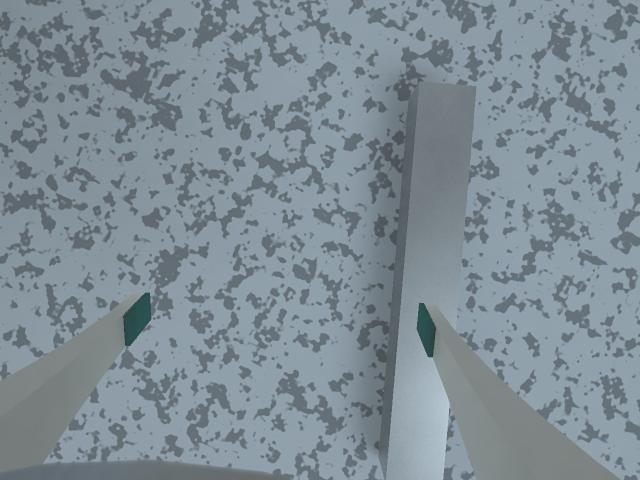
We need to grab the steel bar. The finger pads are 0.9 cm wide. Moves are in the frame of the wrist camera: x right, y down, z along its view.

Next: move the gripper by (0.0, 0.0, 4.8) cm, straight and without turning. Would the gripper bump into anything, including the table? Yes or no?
No
